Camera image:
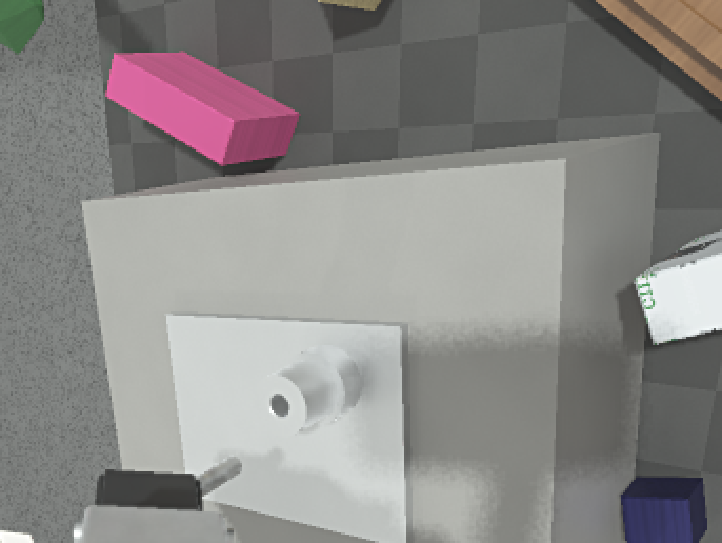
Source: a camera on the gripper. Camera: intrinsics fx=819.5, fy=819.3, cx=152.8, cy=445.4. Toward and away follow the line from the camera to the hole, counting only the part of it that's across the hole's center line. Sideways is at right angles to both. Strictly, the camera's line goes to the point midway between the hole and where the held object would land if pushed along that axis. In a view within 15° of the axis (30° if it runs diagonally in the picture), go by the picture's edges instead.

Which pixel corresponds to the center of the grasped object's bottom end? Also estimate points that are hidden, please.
x=235, y=464
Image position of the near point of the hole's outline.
x=286, y=401
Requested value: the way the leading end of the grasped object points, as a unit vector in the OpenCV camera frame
[0.64, -0.34, 0.68]
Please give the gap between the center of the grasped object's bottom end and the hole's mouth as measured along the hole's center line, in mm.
24.7 mm
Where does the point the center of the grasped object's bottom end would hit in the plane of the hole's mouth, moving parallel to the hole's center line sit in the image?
x=289, y=434
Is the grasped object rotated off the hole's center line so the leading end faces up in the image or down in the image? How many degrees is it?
up, 2°
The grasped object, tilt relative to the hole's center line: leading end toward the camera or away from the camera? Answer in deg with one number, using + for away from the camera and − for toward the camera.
2
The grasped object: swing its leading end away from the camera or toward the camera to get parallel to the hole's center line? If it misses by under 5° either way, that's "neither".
neither
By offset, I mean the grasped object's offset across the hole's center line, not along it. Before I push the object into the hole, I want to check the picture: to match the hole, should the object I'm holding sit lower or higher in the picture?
higher
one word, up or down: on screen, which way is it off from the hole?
down
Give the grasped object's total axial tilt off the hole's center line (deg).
3°
